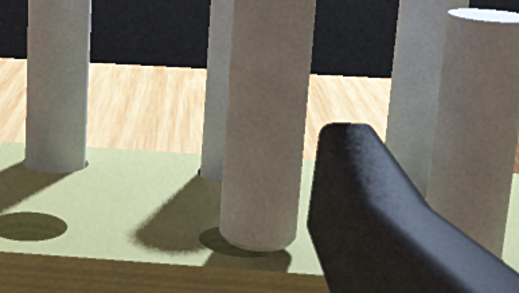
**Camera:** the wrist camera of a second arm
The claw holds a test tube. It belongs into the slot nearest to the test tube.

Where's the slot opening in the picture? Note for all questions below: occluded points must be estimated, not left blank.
(239, 241)
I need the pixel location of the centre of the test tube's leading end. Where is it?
(257, 237)
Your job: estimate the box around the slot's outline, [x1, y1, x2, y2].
[199, 226, 280, 257]
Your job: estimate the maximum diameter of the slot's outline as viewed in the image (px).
82 px
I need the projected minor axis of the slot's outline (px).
30 px
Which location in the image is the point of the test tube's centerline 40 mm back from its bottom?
(273, 20)
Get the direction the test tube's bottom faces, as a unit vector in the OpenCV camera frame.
[-0.02, 0.97, 0.26]
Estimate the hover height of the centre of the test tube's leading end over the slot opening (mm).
2.2 mm
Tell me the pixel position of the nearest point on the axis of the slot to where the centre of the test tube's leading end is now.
(240, 230)
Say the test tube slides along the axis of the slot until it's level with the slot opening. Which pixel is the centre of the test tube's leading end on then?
(256, 248)
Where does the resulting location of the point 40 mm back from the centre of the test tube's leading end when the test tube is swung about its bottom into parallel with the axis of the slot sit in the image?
(274, 18)
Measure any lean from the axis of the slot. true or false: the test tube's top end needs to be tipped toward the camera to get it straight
false
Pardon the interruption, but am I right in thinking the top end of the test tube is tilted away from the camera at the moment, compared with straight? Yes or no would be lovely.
No
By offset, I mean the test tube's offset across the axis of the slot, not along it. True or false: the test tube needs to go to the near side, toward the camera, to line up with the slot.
False
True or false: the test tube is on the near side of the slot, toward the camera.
True
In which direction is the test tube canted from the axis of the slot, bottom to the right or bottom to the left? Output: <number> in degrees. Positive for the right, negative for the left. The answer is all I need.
0.2
